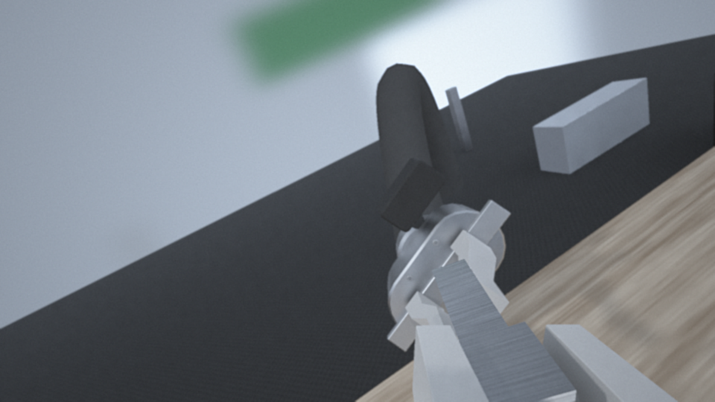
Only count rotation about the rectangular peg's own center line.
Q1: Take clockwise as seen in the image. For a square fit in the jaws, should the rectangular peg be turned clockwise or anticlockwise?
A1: clockwise

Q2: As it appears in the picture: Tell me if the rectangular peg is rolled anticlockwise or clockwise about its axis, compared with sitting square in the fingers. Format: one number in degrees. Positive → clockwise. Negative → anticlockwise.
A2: -24
